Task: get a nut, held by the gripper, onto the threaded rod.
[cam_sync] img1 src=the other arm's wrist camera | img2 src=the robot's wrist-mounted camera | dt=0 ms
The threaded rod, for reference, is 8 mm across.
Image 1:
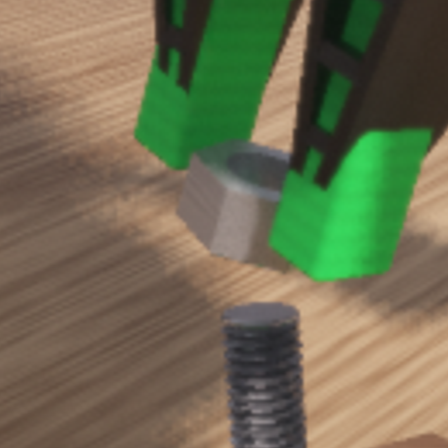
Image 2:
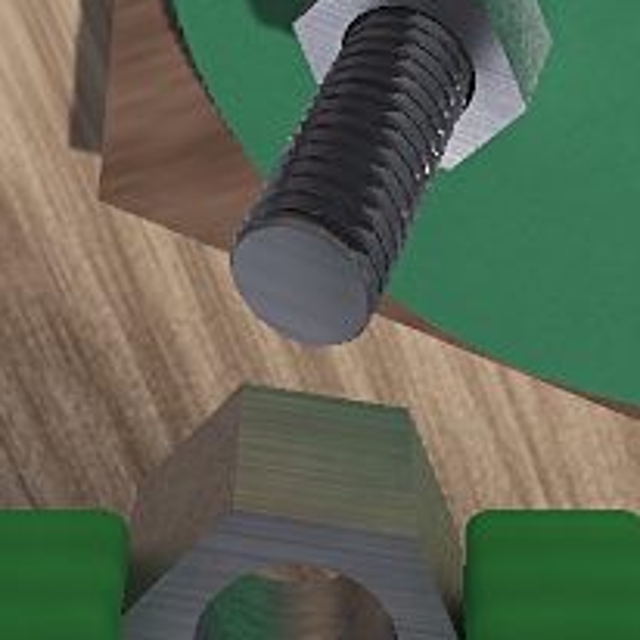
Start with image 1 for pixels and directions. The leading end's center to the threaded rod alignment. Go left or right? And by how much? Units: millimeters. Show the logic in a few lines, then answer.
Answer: Leading end at x=251, y=236, threaded rod at x=260, y=311
Gap along the axis ≈ 8.6 mm
Pushed straight on, it lands at x=256, y=324
Its miss has a component of 4.8 px left
Scale that way ≈ 10.32 px/mm
Offset = 4.8 / 10.32 = 0.5 mm
So: 0.5 mm right
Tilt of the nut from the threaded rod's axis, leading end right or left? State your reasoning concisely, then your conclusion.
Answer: Leading end at x=251, y=236
10 mm back along its center line: x=278, y=141
If it were straight, that would be at x=245, y=131
The difference has a component of 31.8 px right
At about 10.73 px/mm, that's 31.8 / 10.73 = 3.0 mm
Its tail end leans asin(3.0 / 10) = 17° that way, so its leading end points left
So: left
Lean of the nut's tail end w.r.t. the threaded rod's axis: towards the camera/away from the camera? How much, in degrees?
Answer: 12 deg towards
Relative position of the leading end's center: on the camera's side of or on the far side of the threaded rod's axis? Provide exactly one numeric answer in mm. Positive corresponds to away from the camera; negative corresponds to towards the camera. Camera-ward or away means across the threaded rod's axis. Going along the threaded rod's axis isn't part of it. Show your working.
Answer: Image 1: leading end at x=251, y=236, threaded rod at x=260, y=311
Image 2: leading end at x=299, y=507, threaded rod at x=298, y=287
Let g be the gap along the axis, d the offset away from image 1's camera, and s the offset to the right in image 1
s ≈ -0.5 mm
In image 1 it looks 7.1 mm out along the axis: 0.97 g + 0.26 d = 7.1
In image 2 it looks 4.3 mm across the axis (right is positive): -0.95 d + 0.3 s = 4.3
Solving: g = 8.6 mm, d = -4.7 mm
So: -4.7
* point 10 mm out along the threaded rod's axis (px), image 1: x=254, y=211
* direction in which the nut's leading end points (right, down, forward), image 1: [-0.29, 0.93, 0.23]
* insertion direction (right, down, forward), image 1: [0.03, 1.00, 0.07]
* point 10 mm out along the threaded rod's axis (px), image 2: x=214, y=457
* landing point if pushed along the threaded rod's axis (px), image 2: x=363, y=356
